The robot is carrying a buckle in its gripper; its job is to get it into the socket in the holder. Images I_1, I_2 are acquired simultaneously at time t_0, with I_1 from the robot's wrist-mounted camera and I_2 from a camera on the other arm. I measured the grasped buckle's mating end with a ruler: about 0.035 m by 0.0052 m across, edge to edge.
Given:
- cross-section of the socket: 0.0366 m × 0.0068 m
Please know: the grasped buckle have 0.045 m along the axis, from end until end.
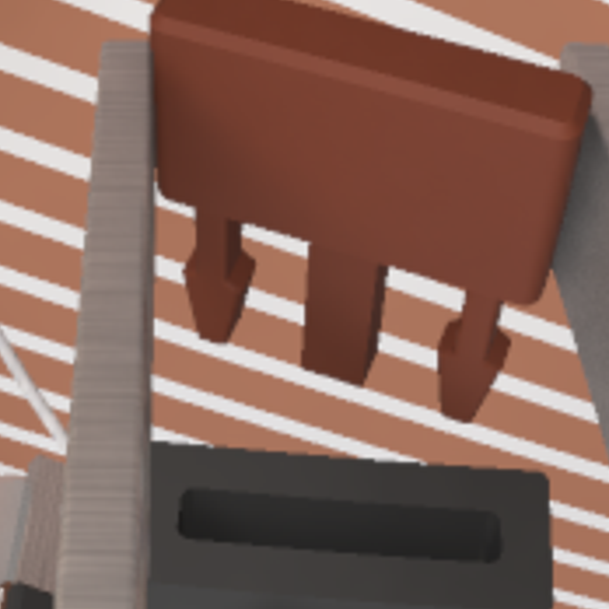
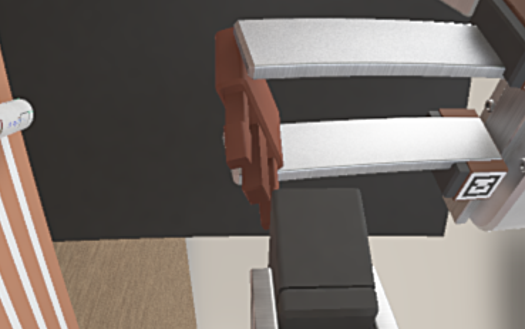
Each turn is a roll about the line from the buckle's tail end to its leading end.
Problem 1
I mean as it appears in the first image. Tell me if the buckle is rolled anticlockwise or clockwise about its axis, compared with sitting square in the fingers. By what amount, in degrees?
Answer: clockwise, 23.5°
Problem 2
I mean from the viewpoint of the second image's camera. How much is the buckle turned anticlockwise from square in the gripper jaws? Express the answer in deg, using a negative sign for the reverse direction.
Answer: +23.5
